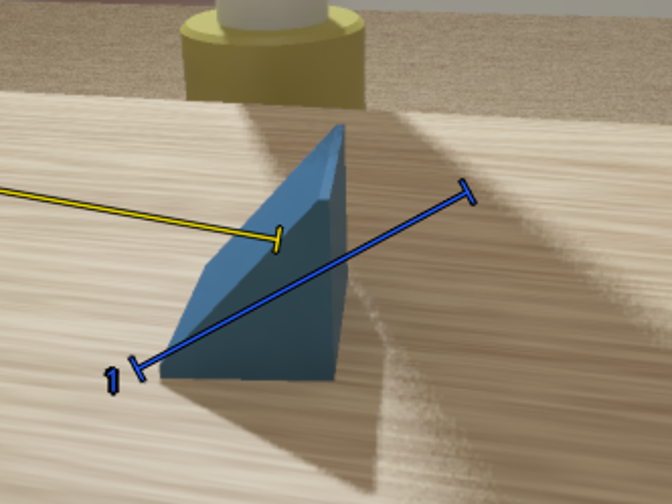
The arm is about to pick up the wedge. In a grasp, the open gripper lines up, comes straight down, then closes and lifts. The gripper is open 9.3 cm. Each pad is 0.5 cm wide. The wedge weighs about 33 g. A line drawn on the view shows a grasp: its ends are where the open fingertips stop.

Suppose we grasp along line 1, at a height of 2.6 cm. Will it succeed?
No.
